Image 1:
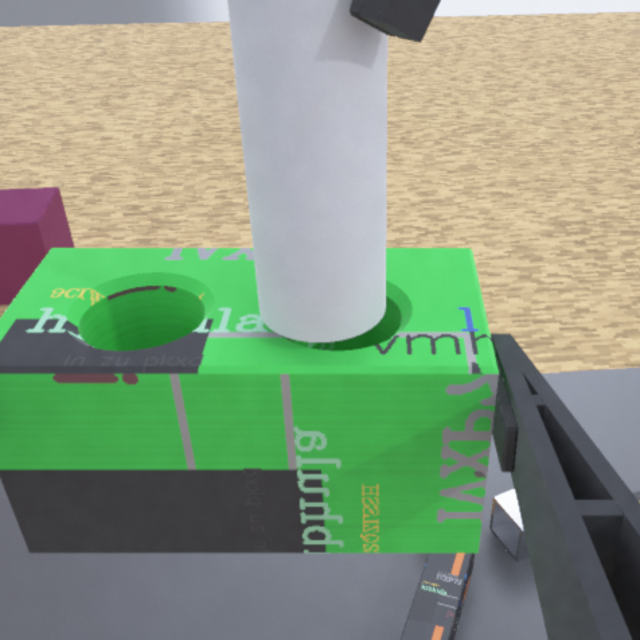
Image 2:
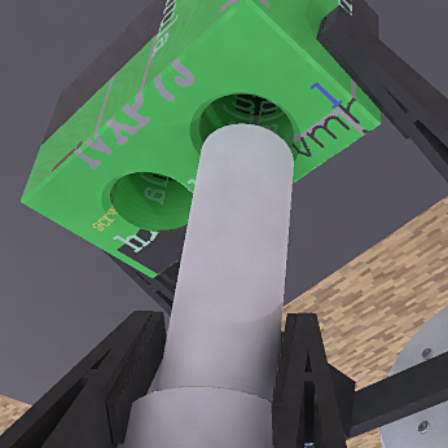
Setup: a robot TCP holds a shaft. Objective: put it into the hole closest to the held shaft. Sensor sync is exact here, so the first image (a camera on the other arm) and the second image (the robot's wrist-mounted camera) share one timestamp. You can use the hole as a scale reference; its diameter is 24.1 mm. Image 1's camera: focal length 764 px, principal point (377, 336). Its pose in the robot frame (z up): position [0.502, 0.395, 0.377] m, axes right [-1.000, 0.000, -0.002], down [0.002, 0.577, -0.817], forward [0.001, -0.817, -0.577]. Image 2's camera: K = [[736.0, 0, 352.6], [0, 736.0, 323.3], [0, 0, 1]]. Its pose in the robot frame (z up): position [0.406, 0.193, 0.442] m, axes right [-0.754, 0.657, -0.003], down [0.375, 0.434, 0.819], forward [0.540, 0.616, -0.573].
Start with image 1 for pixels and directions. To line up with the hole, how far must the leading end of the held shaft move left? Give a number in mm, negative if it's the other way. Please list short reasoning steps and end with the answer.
Tip at (322, 306), hole at (340, 308)
Gap along the axis ≈ 2.9 mm
Pushed straight in, it lands at (323, 319)
Its miss has a component of 17.1 px left
Scale that way ≈ 5.2 px/mm
Offset = 17.1 / 5.2 = 3.3 mm
So: -3.3
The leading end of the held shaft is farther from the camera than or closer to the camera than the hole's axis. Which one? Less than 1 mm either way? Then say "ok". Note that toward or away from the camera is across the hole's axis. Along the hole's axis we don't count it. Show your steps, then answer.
Image 1: tip at (322, 306), hole at (340, 308)
Image 2: tip at (247, 160), hole at (245, 138)
Let g be the gap along the axis, d the offset away from image 1's camera, and s the offset to the right in image 1
s ≈ -3.3 mm
In image 1 it looks 0.6 mm out along the axis: 0.84 g + 0.54 d + 0.01 s = 0.6
In image 2 it looks 1.2 mm across the axis (right is positive): -0.85 d + 0.53 s = 1.2
Solving: g = 3.0 mm, d = -3.5 mm
So: Closer
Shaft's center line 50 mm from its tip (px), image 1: (309, 26)
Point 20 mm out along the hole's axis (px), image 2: (238, 194)
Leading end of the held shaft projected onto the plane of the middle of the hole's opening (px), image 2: (248, 152)
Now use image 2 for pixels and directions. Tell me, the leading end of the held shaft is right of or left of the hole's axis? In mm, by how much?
Right, 1.2 mm
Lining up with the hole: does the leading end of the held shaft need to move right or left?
Left
